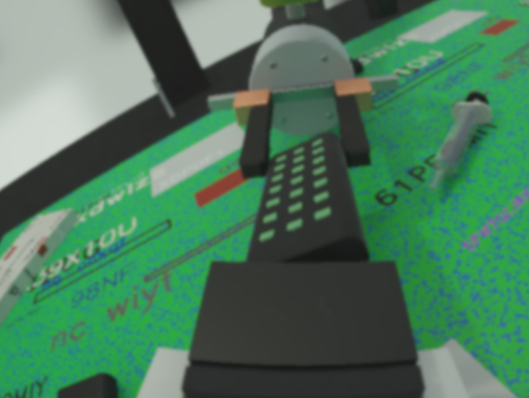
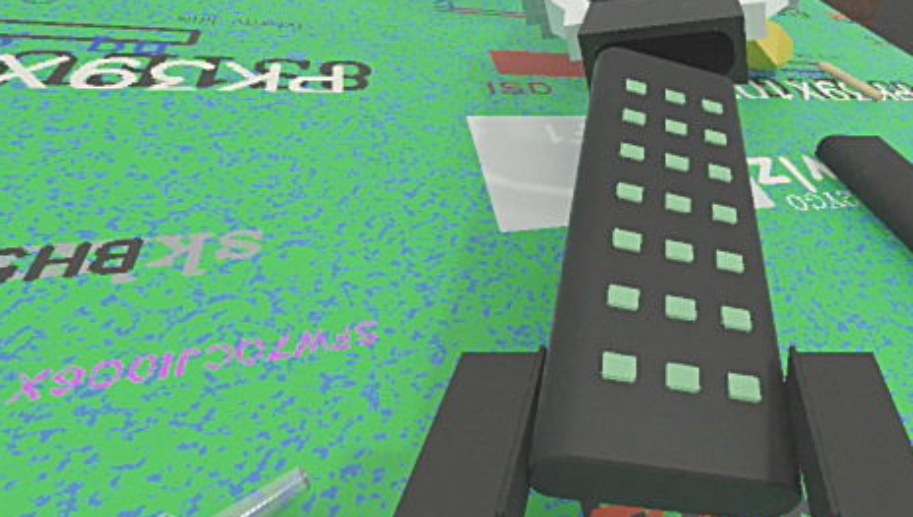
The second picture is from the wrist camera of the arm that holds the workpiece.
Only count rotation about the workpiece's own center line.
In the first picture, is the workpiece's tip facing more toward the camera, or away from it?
Toward
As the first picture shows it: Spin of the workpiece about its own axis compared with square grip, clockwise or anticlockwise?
Anticlockwise
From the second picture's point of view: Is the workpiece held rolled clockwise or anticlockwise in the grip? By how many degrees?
18 degrees clockwise
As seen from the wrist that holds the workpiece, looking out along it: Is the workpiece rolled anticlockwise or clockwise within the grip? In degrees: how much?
18 degrees clockwise
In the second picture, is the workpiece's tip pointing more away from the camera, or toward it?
Away
